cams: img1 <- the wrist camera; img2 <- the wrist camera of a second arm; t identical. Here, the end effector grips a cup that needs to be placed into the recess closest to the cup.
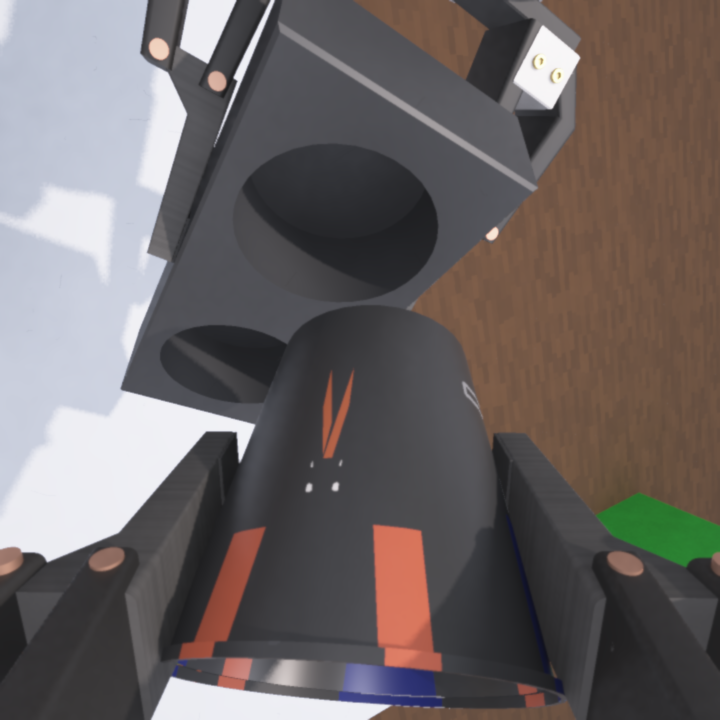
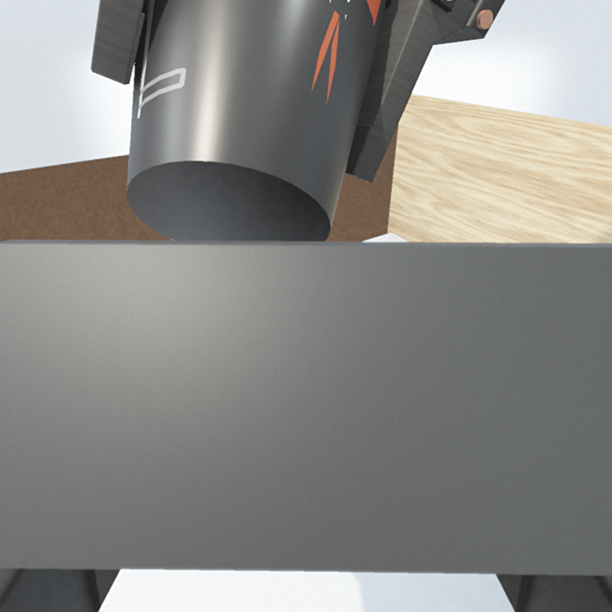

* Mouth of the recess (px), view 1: (336, 236)
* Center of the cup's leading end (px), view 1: (374, 367)
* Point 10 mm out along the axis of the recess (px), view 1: (334, 261)
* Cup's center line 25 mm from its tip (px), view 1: (370, 447)
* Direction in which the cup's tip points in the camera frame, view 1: [0.06, -0.79, 0.61]
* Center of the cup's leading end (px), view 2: (231, 221)
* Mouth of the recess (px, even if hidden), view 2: (310, 329)
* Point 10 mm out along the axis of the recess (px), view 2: (310, 283)
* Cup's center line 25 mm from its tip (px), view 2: (245, 137)
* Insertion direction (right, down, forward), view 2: [-0.01, 0.95, -0.31]
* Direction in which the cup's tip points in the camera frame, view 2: [-0.09, 0.96, -0.28]
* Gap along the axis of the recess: 31.0 mm
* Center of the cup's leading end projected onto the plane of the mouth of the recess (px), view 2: (223, 340)
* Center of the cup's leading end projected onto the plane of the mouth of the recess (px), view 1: (374, 284)

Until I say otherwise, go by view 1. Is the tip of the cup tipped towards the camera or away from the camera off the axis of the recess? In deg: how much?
4° away

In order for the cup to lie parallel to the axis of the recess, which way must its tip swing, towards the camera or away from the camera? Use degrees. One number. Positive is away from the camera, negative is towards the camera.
-4

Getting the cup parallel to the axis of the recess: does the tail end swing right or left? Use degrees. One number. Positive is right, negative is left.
3

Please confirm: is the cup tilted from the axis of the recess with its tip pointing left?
No

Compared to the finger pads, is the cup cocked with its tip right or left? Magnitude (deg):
3° right

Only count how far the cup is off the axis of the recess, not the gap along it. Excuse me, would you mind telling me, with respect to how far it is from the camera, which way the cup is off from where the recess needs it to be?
Too far from the camera

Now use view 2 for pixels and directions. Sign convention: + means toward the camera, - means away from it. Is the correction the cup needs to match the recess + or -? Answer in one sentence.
The correction is +.

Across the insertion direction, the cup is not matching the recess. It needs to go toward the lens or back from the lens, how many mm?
Toward the lens, 13.3 mm.

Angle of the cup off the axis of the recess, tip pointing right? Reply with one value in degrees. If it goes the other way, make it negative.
-5

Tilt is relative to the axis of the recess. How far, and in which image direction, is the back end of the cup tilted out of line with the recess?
5° to the right

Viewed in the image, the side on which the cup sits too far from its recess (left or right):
Left
